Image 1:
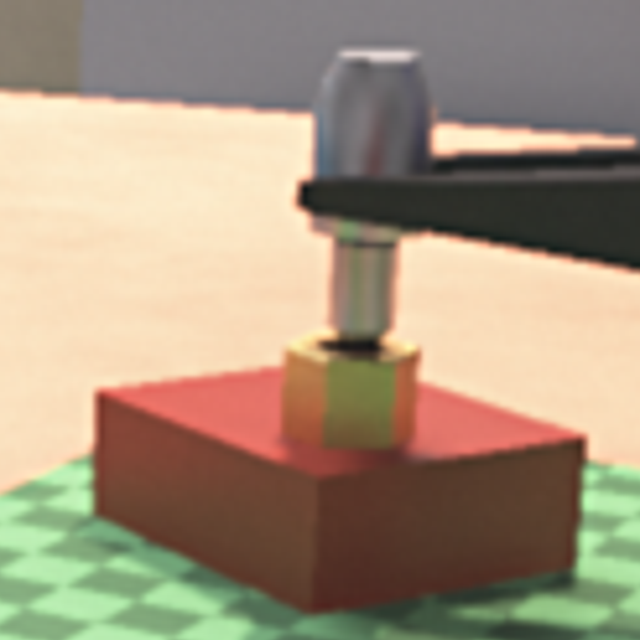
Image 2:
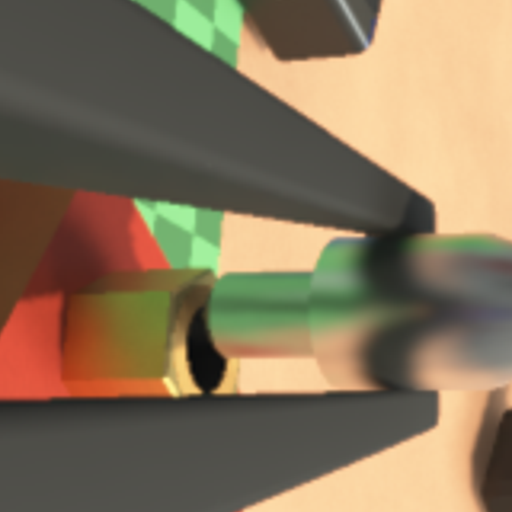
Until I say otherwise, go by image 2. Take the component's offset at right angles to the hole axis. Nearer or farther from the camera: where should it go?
farther
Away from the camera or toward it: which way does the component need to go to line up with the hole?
away
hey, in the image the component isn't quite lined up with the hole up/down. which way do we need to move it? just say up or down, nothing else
down
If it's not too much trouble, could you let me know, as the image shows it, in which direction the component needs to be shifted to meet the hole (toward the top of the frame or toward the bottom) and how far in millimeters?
Toward the bottom of the frame, 3.6 mm
